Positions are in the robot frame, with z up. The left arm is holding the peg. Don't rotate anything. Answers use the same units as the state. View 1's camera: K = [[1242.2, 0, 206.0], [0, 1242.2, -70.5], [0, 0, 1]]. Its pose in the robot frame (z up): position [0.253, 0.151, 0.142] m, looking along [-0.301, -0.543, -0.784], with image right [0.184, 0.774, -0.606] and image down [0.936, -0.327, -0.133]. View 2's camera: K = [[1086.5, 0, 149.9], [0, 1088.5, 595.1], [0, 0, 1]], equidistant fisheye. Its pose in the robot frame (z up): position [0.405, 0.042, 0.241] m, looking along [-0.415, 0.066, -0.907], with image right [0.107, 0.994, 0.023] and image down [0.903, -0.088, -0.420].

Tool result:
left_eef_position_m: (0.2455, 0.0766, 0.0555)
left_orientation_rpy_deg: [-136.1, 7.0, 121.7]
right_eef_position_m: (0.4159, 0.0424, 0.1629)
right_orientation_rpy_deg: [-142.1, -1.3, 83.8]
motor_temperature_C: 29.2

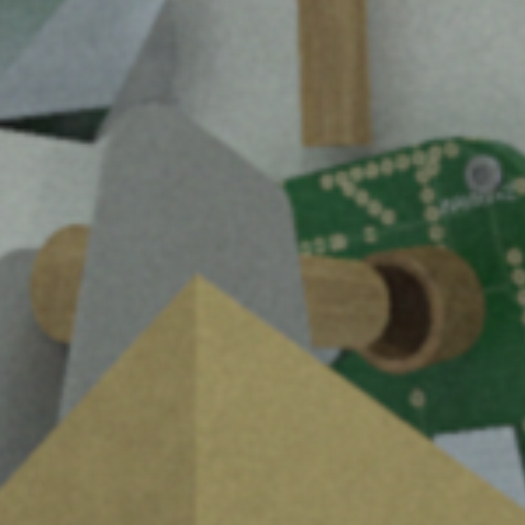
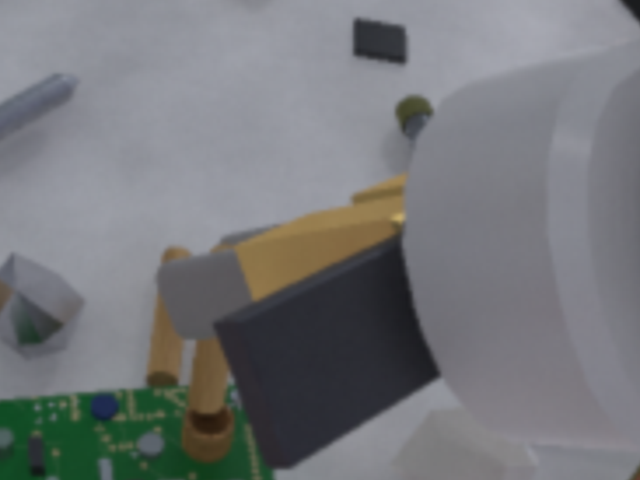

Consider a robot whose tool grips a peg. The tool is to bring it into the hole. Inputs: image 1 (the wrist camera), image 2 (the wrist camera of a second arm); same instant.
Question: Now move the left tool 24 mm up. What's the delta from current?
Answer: (0.0000, 0.0000, 0.0240)
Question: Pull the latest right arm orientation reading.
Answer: [-142.1, -1.3, 83.8]
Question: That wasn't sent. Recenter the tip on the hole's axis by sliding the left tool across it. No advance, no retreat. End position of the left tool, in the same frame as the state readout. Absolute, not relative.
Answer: (0.2471, 0.0778, 0.0555)
